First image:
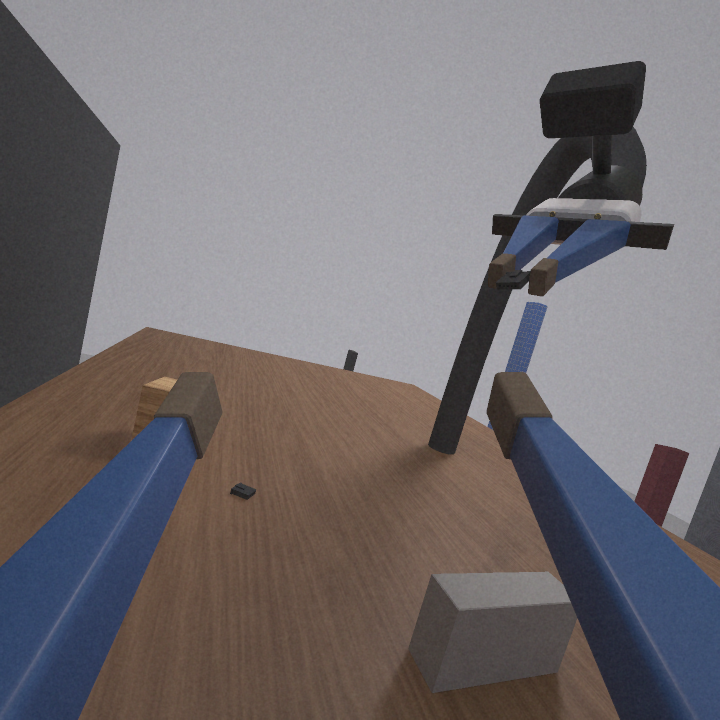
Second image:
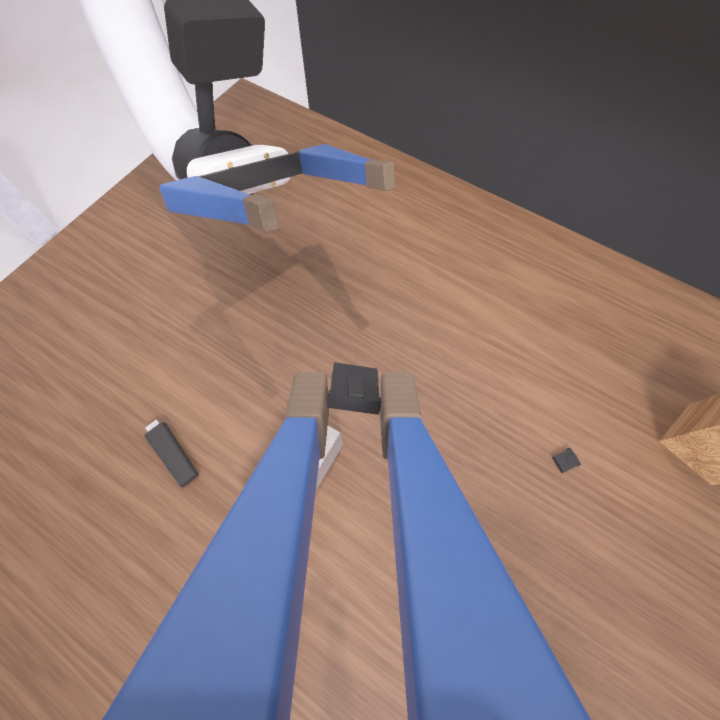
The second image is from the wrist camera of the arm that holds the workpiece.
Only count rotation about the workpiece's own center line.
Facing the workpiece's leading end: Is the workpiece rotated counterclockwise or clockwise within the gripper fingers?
Counterclockwise
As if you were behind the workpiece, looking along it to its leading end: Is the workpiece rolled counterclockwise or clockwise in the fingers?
Clockwise
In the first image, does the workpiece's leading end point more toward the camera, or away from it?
Toward
